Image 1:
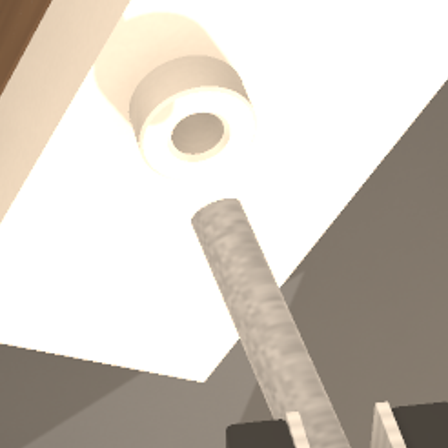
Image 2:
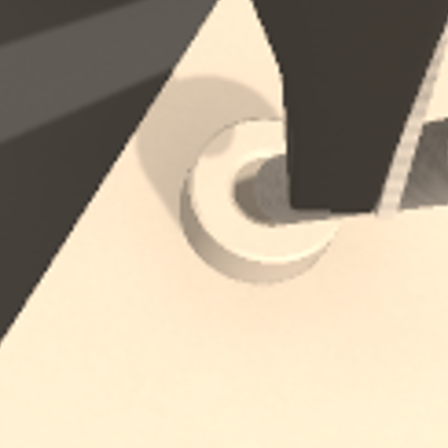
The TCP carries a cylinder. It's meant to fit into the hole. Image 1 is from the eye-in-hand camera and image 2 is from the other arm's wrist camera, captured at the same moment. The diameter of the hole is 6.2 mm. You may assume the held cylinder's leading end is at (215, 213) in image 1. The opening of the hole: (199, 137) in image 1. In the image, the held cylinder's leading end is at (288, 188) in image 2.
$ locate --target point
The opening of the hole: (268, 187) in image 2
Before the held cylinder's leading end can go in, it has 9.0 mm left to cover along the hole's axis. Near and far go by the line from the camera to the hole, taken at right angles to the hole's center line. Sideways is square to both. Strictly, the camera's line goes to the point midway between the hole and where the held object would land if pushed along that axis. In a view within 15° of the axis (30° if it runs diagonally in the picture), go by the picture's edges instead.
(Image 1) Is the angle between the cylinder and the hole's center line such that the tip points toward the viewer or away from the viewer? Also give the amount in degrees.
Toward, 19°
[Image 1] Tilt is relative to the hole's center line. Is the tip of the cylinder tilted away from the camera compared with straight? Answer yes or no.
no
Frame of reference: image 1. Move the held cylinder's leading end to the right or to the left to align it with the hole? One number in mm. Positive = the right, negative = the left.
1
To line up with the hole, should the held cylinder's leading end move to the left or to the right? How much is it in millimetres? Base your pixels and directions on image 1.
Right, 1 mm
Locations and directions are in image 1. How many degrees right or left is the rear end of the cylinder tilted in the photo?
4° right.
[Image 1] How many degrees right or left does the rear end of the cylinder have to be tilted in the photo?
4° left.
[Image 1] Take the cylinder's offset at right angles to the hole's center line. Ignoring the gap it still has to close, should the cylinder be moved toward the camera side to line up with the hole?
Yes
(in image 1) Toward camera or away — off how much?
3 mm away from the camera.
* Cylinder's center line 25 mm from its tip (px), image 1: (305, 417)
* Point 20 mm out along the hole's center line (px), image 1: (243, 261)
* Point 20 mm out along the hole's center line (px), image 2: (314, 97)
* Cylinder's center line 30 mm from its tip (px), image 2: (433, 163)
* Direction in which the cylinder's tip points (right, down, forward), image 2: [-0.07, 0.07, 0.99]
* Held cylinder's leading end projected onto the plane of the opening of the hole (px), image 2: (268, 225)
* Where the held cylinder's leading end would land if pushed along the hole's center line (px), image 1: (197, 160)
